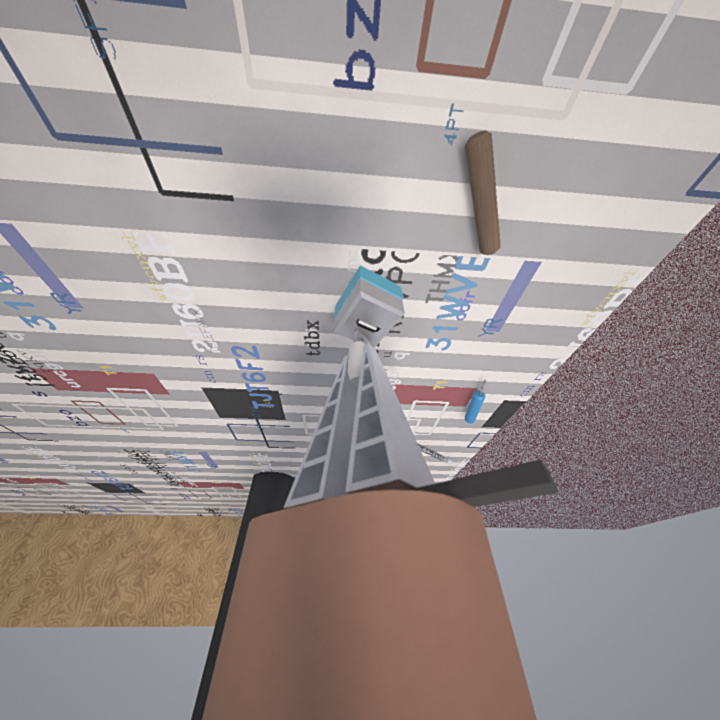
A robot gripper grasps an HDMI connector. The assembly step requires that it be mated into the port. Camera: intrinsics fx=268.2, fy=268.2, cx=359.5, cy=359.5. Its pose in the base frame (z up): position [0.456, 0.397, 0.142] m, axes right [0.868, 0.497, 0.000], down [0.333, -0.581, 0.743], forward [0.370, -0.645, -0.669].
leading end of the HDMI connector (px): [362, 338]
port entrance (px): [367, 326]
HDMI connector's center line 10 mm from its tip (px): [362, 351]
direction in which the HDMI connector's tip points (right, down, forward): [0.02, -0.77, 0.64]
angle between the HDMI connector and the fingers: 3 degrees
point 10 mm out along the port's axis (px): [368, 338]
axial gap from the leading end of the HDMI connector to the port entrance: 1.5 mm
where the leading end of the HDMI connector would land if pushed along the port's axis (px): [362, 336]
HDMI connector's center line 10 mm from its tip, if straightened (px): [362, 351]
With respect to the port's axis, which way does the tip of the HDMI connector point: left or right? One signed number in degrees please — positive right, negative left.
1
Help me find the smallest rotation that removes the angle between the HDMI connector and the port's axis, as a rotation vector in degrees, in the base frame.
[-3, 0, 0]
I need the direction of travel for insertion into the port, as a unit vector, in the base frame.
[0.00, 0.00, -1.00]
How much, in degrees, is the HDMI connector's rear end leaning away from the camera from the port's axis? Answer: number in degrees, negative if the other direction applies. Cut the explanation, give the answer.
2
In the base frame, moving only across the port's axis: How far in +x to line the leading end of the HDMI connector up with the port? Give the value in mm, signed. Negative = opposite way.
-1.6
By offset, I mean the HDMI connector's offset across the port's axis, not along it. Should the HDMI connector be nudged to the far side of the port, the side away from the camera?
No
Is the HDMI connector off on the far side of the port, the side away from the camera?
Yes
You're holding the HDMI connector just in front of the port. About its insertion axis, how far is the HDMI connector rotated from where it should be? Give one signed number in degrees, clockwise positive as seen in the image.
+21°
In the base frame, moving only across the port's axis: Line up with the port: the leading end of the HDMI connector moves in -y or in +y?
+y
